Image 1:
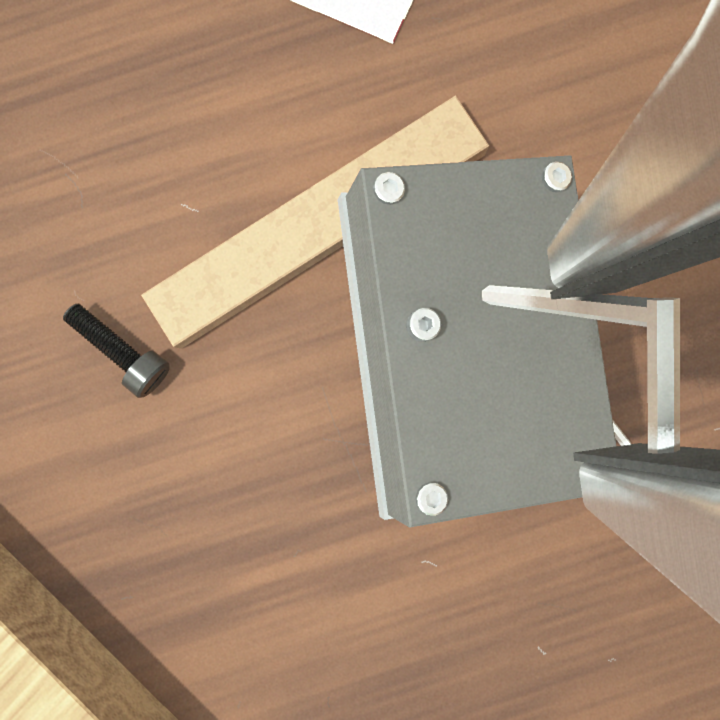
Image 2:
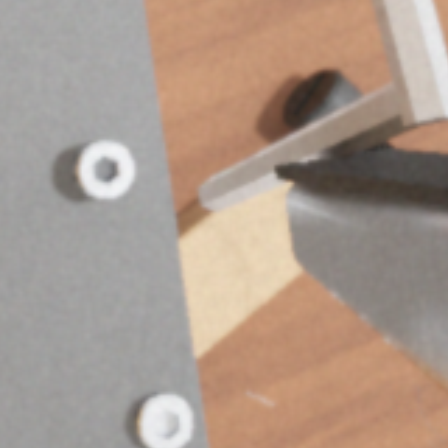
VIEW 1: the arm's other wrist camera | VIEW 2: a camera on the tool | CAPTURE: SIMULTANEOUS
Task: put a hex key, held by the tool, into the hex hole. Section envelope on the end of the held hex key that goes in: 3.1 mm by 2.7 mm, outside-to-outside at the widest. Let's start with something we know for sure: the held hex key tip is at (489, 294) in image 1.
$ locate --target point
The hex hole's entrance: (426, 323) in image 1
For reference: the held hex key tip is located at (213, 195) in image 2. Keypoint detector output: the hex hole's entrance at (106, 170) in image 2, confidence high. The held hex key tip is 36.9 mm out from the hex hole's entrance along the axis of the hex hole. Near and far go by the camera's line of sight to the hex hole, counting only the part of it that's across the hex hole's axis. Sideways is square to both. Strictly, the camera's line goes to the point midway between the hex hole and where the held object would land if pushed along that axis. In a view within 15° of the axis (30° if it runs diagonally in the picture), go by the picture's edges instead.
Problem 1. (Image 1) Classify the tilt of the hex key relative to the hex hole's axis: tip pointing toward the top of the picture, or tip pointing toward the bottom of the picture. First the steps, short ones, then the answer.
Tip at (489, 294)
30 mm back along its center line: (592, 306)
If it were straight, that would be at (583, 250)
The difference has a component of 54.0 px toward the bottom of the picture
At about 8.21 px/mm, that's 54.0 / 8.21 = 6.6 mm
Its rear end leans asin(6.6 / 30) = 13° that way, so its tip points toward the top of the picture
=> Up

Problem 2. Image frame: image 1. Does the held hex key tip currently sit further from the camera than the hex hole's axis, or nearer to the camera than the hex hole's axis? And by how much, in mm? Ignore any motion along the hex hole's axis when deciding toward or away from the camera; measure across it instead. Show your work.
Image 1: tip at (489, 294), hex hole at (426, 323)
Image 2: tip at (213, 195), hex hole at (106, 170)
Let g be the gap along the axis, d the offset away from image 1's camera, and s the offset downward in image 1
s ≈ 0.1 mm
In image 1 it looks 11.3 mm out along the axis: 0.32 g + 0.95 d = 11.3
In image 2 it looks 9.7 mm out along the axis: 0.26 g - 0.73 d - 0.63 s = 9.7
Solving: g = 36.5 mm, d = -0.4 mm
=> 0.4 mm nearer
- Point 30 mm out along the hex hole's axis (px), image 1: (476, 300)
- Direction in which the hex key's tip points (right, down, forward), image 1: [-0.24, -0.14, 0.96]
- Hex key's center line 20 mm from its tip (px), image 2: (288, 159)
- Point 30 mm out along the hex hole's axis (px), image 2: (185, 192)
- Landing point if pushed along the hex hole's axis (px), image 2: (109, 167)
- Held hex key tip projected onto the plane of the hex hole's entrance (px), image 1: (424, 325)

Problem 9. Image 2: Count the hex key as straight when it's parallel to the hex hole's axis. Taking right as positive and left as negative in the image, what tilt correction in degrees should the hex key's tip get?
-3°
